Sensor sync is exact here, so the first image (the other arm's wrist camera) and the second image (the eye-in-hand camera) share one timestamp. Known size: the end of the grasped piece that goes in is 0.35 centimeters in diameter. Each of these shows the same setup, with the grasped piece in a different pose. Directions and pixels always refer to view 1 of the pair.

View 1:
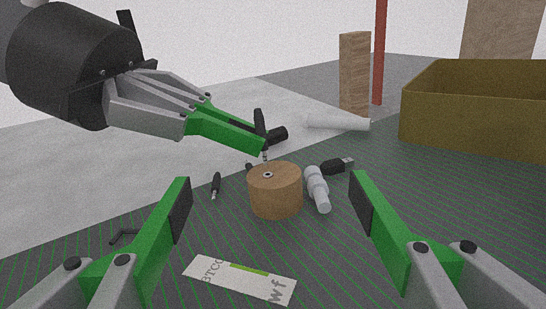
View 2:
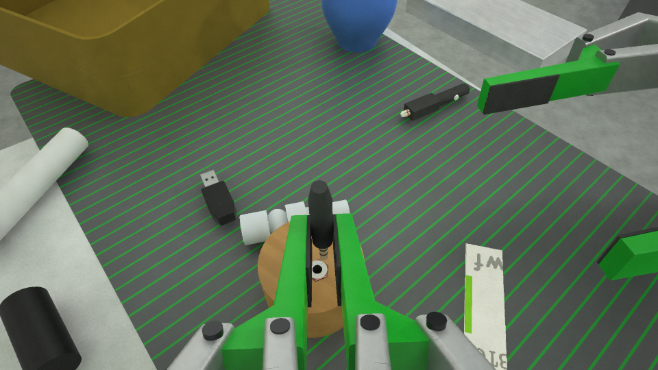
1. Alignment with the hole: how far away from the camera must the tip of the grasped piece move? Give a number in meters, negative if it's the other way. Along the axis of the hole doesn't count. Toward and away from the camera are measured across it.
+0.003
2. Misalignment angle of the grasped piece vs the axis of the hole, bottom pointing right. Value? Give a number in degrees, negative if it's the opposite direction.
+1
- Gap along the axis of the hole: 0.011 m

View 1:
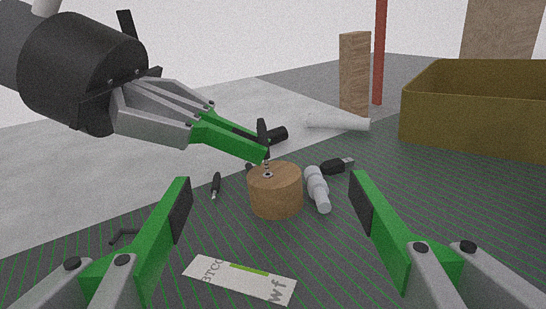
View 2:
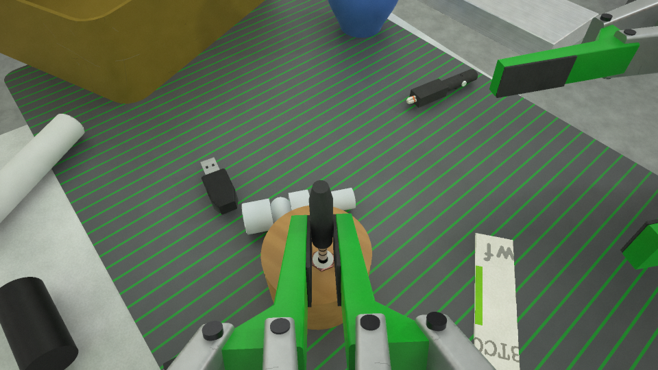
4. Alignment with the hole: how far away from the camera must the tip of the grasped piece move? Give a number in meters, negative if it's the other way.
0.000
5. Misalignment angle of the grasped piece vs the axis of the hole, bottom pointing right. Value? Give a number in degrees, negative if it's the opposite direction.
0
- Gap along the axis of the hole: 0.002 m
